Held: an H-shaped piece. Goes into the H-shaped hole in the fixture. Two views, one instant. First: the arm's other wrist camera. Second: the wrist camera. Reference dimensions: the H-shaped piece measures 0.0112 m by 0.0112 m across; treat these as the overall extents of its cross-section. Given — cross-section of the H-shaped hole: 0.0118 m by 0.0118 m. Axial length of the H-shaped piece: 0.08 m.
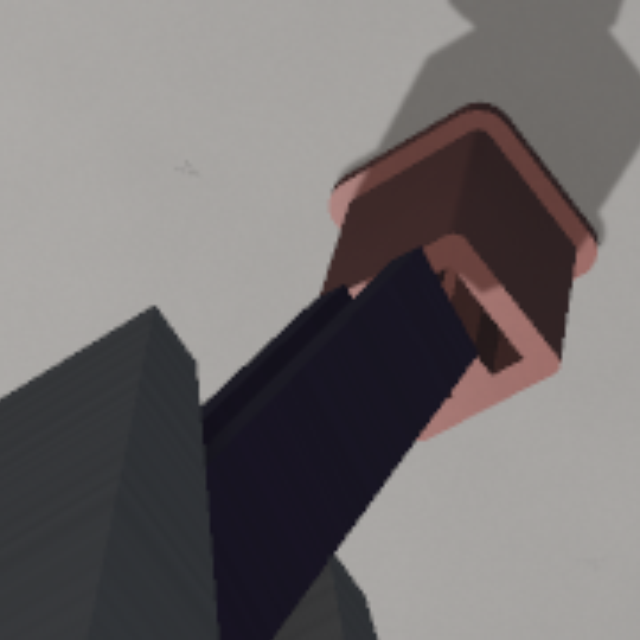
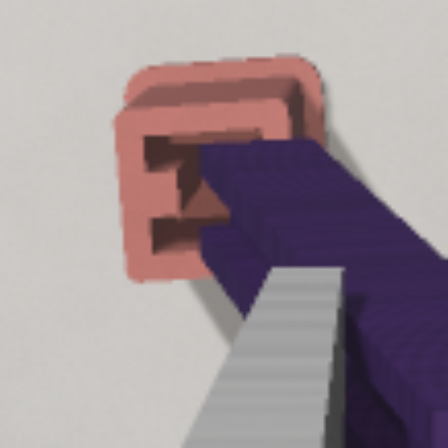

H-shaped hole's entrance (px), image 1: (436,340)
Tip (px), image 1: (397,325)
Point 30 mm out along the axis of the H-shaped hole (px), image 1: (392,530)
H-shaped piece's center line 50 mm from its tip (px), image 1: (249,492)
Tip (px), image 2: (255,196)
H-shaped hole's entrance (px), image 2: (206,191)
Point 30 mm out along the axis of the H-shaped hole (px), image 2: (169,246)
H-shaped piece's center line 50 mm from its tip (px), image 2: (392,349)
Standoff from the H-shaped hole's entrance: 4.9 mm
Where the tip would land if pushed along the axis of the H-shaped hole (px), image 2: (260,188)
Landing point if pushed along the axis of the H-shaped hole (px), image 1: (404,298)
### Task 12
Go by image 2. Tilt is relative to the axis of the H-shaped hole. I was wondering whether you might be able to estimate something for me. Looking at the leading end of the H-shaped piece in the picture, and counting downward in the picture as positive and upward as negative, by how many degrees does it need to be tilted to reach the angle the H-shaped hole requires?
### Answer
+5°
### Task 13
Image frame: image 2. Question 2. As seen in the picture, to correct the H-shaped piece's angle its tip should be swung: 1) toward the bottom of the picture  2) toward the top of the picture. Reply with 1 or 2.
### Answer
1
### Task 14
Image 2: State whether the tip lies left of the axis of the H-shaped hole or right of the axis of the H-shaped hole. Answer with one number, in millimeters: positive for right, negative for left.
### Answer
5.3
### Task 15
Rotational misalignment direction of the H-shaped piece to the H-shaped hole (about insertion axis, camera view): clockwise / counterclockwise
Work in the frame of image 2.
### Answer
clockwise
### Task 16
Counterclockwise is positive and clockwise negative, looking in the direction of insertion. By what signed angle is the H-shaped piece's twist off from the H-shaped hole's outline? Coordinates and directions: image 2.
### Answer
-4°
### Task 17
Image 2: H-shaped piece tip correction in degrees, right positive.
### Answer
17
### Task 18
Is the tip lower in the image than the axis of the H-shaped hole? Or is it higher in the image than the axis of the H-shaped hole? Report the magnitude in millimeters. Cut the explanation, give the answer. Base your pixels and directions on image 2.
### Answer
Higher, 0.2 mm
